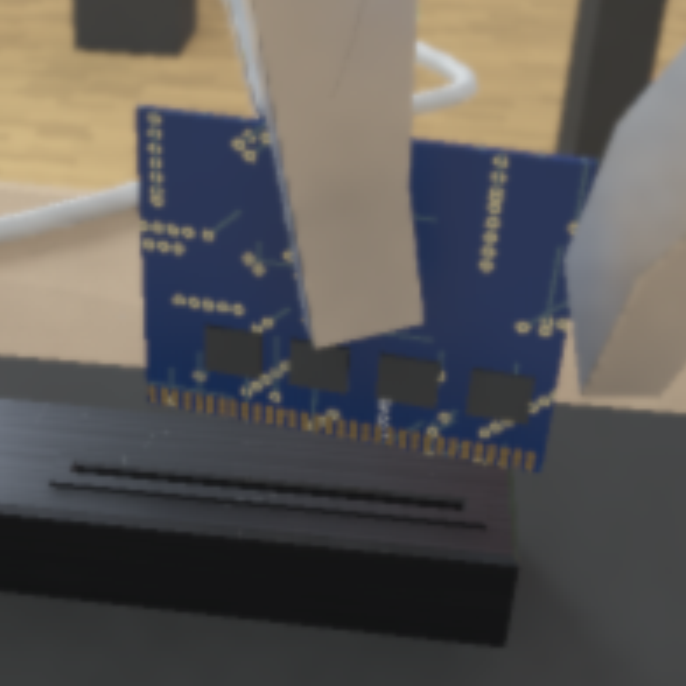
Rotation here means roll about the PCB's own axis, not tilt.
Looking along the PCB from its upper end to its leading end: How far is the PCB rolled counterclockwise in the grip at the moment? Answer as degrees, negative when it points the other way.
-24
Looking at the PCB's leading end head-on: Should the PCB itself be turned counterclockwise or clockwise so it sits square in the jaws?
Clockwise
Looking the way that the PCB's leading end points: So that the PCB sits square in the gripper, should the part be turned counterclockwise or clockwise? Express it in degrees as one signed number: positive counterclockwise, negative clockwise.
24
